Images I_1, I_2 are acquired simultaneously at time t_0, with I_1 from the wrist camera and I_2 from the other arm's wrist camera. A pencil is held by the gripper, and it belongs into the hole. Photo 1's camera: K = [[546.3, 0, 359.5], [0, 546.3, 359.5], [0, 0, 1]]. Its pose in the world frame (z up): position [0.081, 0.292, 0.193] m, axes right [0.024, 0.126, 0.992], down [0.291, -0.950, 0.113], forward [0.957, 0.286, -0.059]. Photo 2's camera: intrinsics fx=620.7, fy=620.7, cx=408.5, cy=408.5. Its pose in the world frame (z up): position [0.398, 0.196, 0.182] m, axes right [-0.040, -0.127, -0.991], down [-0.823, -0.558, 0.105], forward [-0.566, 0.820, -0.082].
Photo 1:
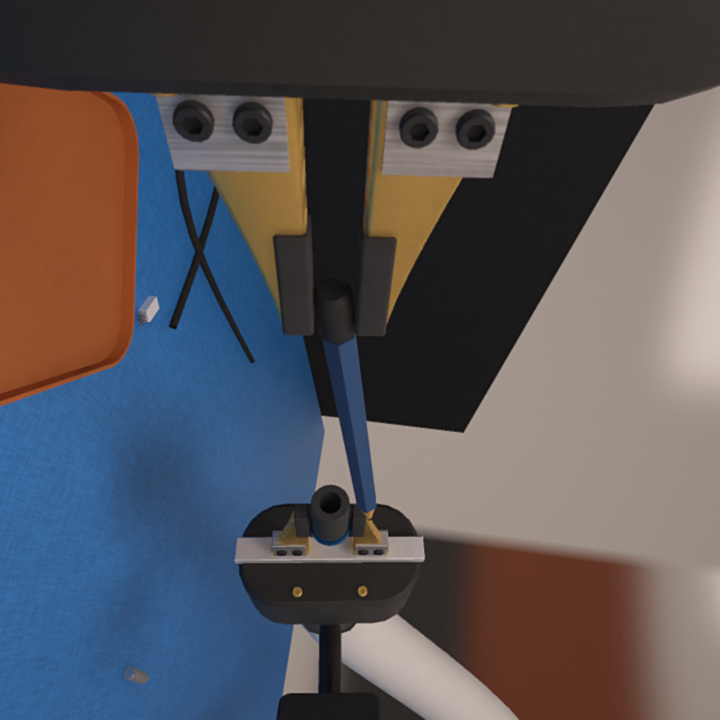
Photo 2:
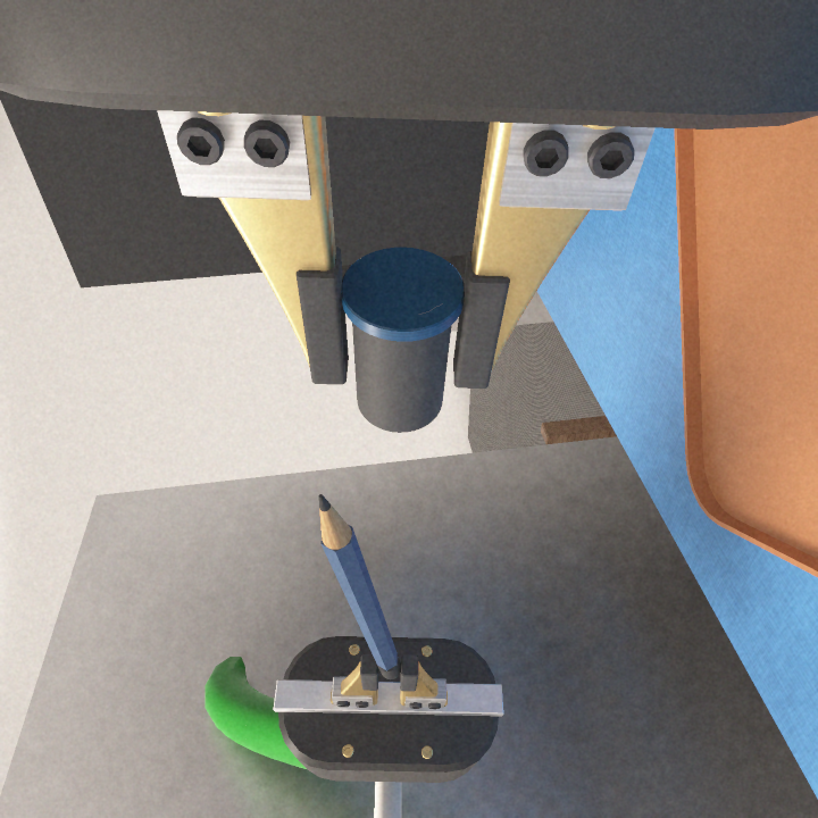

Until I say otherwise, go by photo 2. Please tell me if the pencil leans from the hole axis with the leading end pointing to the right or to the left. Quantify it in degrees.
left, 7°
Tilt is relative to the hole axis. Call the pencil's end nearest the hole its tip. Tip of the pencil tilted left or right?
Left
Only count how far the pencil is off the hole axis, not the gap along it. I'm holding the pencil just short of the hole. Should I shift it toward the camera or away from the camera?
I should shift it away from the camera.
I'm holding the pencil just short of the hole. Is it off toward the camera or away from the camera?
It's off toward the camera.
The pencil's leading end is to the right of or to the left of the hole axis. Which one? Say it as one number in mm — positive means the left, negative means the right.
17.3
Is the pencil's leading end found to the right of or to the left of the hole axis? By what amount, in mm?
left, 17.3 mm
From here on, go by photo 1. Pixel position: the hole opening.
[330, 502]
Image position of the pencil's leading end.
[369, 519]
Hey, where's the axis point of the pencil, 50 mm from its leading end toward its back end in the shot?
[361, 468]
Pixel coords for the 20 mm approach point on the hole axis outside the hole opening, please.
[330, 485]
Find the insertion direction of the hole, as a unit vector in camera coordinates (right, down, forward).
[-0.04, 0.58, 0.82]
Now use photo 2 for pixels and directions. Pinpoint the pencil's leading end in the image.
[320, 495]
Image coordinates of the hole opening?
[399, 398]
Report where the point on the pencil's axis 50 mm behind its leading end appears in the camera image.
[357, 585]
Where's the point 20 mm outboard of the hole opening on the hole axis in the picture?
[398, 453]
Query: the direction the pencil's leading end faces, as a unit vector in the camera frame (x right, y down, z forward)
[-0.09, -0.60, -0.80]
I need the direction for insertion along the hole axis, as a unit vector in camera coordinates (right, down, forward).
[0.03, -0.60, -0.80]
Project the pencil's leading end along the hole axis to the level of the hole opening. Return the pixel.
[313, 452]
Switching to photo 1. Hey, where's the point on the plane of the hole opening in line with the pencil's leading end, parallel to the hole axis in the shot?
[367, 532]
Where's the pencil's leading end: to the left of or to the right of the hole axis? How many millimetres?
right, 17.0 mm
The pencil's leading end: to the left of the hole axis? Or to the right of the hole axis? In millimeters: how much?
right, 17.0 mm
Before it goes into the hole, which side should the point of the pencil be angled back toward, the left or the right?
It should be angled back toward the left.
